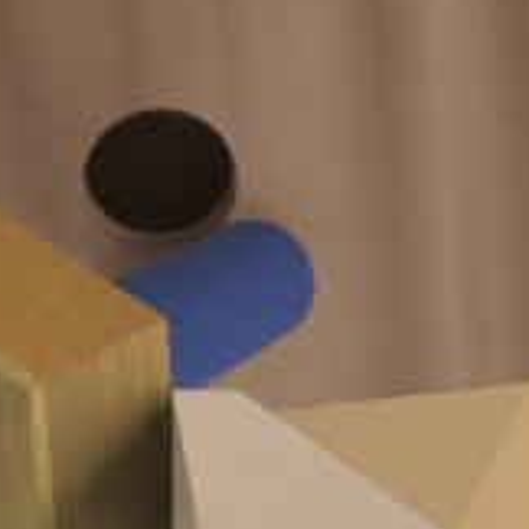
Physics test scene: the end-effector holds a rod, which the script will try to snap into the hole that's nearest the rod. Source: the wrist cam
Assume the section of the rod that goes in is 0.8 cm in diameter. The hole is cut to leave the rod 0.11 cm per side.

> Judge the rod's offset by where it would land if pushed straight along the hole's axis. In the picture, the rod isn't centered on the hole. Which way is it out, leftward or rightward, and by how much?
Rightward, 5 mm
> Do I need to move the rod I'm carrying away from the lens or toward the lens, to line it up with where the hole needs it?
I need to move it toward the lens.
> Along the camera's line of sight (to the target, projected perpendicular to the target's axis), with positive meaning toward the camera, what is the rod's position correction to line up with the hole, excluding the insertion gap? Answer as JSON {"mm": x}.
{"mm": 7}
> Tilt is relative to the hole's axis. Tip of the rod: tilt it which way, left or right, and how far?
25.4° to the left
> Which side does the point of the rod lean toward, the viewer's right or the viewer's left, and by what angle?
The viewer's right, 25.4°
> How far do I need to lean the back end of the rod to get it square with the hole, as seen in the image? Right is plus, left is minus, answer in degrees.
25.4°
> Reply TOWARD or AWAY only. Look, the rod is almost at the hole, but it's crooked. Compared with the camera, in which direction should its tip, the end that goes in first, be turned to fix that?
TOWARD
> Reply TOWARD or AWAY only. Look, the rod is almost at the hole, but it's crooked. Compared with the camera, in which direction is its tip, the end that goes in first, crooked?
AWAY
